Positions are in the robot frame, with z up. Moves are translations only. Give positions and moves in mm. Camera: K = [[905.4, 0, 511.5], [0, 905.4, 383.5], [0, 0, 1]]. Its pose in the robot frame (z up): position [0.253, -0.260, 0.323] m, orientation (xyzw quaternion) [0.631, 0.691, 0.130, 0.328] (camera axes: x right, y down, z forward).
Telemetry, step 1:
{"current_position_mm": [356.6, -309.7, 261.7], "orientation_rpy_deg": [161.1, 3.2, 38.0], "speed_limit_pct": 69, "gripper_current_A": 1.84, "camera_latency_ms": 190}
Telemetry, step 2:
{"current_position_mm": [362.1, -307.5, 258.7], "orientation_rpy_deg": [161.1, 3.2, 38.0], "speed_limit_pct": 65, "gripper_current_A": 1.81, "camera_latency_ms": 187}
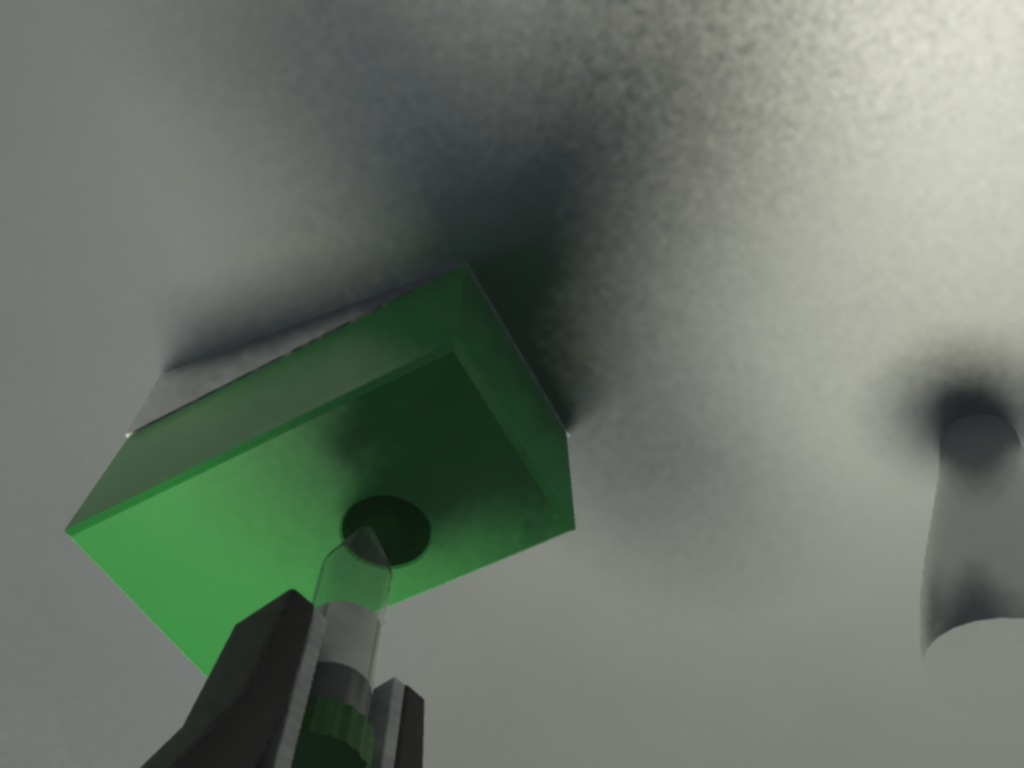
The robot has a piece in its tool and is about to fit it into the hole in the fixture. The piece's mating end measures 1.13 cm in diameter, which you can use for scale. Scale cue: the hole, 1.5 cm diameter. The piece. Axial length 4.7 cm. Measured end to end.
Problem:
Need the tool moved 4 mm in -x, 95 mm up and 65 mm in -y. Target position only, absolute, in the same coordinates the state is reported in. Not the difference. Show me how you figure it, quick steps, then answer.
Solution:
Now at [362.1, -307.5, 258.7]
Move by [-4.0, -65.0, 95.0]
x: 362.1 - 4.0 = 358.1
y: -307.5 - 65.0 = -372.5
z: 258.7 + 95.0 = 353.7
Final answer: [358.1, -372.5, 353.7]
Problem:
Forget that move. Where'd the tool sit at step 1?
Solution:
[356.6, -309.7, 261.7]
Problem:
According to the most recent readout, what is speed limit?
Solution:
65%
